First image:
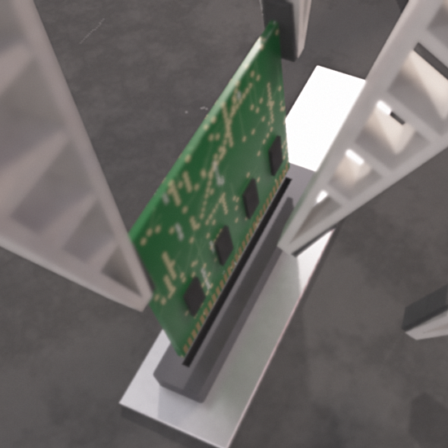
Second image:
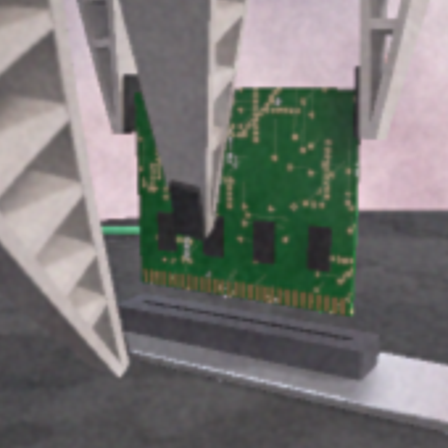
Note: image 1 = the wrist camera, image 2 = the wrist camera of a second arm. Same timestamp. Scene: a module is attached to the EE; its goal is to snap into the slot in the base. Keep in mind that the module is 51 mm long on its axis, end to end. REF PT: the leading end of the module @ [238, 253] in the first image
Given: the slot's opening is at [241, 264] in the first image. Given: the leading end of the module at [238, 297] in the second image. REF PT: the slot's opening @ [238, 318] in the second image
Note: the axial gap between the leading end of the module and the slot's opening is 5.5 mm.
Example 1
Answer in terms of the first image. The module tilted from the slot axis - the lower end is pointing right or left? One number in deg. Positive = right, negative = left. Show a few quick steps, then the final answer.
Lower end at [238, 253]
50 mm back along its center line: [207, 125]
If it were straight, that would be at [207, 125]
The difference has a component of 0.1 px left
At about 5.37 px/mm, that's 0.1 / 5.37 = 0.0 mm
Its back end leans asin(0.0 / 50) = 0° that way
=> 0

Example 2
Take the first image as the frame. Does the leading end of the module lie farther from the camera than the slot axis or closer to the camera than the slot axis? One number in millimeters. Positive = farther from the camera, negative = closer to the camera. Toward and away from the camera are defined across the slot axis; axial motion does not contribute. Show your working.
The first image: lower end at [238, 253], slot at [241, 264]
The second image: lower end at [238, 297], slot at [238, 318]
Let g be the gap along the axis, d the offset away from the first image's camera, and s the offset to the right in the first image
s ≈ -0.1 mm
In the first image it looks 2.7 mm out along the axis: 0.48 g + 0.88 d = 2.7
In the second image it looks 5.2 mm out along the axis: 0.95 g + 0.04 d - 0.32 s = 5.2
Solving: g = 5.4 mm, d = 0.1 mm
=> 0.1

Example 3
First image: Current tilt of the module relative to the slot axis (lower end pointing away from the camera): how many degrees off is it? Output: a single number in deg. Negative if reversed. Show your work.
Lower end at [238, 253]
50 mm back along its center line: [207, 125]
If it were straight, that would be at [207, 125]
The difference has a component of 0.0 px closer to the camera
At about 4.08 px/mm, that's 0.0 / 4.08 = 0.0 mm
Its back end leans asin(0.0 / 50) = 0° that way
=> 0
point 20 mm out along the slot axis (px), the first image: [231, 224]
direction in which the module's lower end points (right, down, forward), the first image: [0.00, 0.51, 0.86]
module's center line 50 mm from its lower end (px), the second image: [237, 91]
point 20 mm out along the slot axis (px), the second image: [237, 239]
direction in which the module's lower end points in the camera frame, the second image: [-0.01, 0.92, 0.39]
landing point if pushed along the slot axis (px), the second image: [238, 318]
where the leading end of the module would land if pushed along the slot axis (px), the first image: [241, 264]

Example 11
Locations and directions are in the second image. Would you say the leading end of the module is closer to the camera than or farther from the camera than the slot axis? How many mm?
farther, 0.1 mm

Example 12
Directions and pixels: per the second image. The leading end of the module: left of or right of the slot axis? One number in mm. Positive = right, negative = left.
0.0
